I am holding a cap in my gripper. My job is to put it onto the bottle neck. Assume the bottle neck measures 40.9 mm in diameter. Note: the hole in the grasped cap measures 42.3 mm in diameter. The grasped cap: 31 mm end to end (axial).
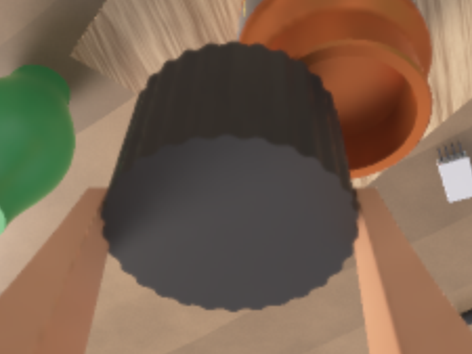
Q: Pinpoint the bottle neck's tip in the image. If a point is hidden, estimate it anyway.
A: [344, 118]
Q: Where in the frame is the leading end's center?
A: [236, 129]
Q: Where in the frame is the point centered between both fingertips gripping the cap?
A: [232, 197]
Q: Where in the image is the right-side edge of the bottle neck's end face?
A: [429, 111]
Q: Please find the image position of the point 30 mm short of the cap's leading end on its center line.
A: [230, 232]
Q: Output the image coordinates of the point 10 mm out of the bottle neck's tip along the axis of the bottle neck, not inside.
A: [350, 146]
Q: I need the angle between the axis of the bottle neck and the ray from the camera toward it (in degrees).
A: 38°
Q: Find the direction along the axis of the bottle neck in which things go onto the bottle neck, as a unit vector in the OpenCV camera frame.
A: [0.00, -0.55, 0.83]
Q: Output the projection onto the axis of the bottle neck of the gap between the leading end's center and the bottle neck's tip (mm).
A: 2.4 mm
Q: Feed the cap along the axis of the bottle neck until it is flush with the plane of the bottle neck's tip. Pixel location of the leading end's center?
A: [236, 123]
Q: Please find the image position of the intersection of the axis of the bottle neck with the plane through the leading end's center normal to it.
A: [345, 124]
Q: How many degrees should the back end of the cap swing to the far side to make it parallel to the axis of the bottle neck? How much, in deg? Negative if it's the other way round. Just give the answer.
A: 0
